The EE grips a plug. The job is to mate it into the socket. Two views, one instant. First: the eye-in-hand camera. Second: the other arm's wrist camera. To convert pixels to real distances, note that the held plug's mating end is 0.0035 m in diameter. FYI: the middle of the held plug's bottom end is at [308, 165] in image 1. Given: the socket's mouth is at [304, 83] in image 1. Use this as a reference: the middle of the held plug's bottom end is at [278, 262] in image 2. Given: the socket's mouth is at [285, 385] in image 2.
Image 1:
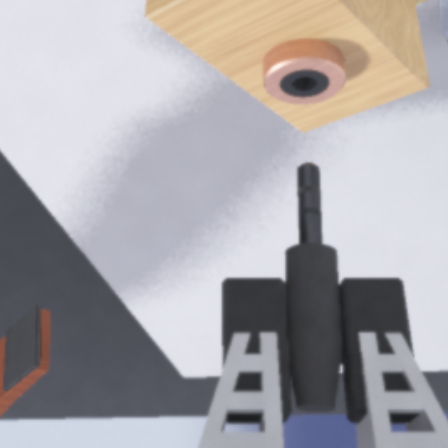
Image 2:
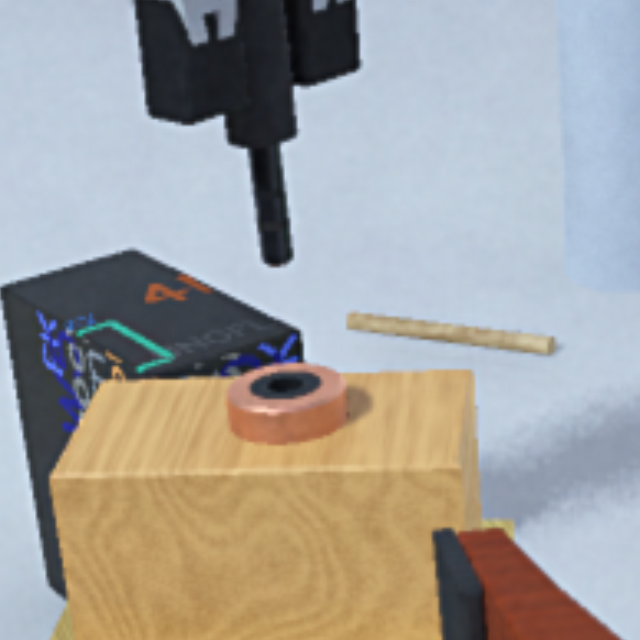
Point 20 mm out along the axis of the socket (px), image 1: [312, 195]
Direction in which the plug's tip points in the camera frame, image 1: [0.04, -0.83, 0.55]
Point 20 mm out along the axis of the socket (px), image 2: [268, 212]
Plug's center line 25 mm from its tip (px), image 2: [249, 31]
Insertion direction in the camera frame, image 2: [0.10, 0.89, 0.45]
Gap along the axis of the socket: 14.6 mm
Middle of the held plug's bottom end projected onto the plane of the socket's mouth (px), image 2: [290, 387]
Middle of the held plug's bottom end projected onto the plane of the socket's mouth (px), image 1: [302, 87]
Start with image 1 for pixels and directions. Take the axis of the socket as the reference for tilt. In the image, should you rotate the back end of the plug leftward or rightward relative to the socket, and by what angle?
Rightward, 1.9°
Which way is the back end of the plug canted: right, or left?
It's canted left.
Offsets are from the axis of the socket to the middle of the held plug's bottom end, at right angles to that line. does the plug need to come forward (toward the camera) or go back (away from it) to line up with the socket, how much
forward, 1.0 mm
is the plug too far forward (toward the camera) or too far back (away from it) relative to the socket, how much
too far back, 1.0 mm
